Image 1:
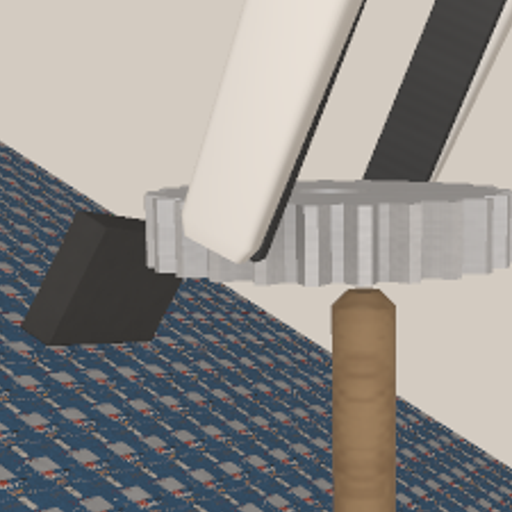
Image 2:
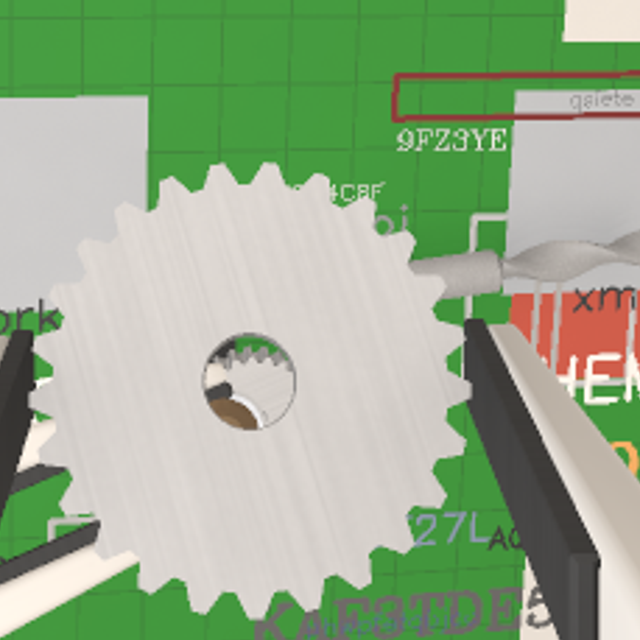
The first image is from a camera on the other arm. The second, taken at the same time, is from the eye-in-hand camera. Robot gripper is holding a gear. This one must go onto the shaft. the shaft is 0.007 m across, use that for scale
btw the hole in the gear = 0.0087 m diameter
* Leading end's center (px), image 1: (331, 259)
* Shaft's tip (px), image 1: (363, 290)
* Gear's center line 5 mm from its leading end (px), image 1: (330, 214)
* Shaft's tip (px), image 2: (224, 435)
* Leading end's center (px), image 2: (249, 382)
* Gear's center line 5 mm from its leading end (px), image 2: (249, 381)
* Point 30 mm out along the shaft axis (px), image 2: (219, 442)
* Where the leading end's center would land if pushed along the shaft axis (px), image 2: (249, 383)
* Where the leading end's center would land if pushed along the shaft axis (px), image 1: (331, 284)
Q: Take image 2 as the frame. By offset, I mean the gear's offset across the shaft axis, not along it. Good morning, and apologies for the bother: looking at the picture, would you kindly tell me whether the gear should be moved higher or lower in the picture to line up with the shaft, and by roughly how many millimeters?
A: Lower, by 5.0 mm
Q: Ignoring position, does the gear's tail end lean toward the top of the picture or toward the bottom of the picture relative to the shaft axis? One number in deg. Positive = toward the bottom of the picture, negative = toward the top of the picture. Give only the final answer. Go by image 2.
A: 0
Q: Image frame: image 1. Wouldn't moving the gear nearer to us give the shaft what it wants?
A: Yes
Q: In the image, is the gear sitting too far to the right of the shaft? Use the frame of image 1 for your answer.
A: No
